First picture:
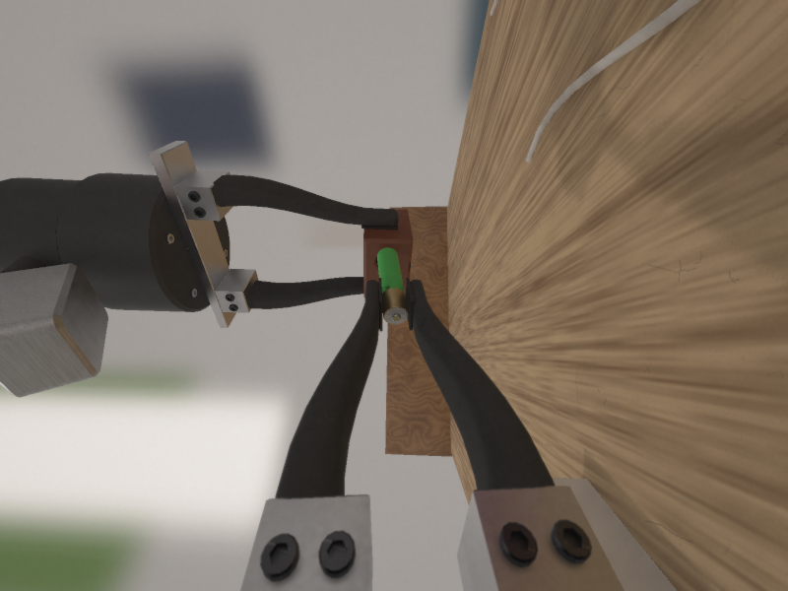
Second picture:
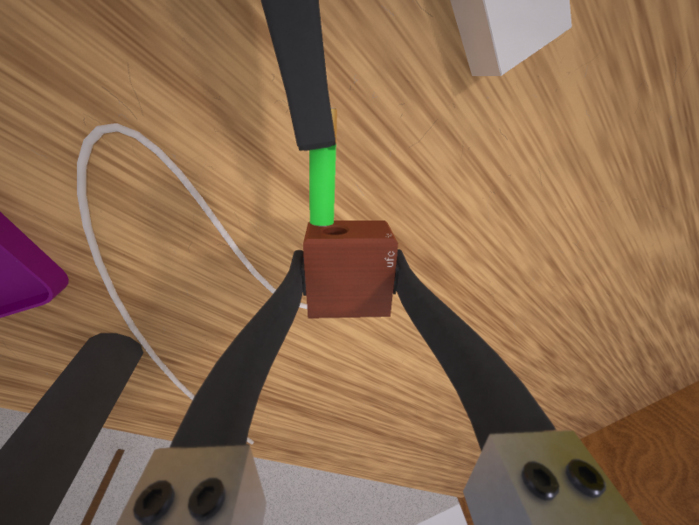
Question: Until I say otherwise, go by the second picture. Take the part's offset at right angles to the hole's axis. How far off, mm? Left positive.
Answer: 5.7 mm
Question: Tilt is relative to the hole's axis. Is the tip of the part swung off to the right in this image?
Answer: No.
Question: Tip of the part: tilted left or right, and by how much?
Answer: Left by 2°
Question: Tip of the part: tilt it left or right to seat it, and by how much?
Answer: Right by 2°
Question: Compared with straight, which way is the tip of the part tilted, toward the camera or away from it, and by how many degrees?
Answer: Toward the camera, 3°
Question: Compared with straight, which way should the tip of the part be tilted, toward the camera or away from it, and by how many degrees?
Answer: Away from the camera, 3°
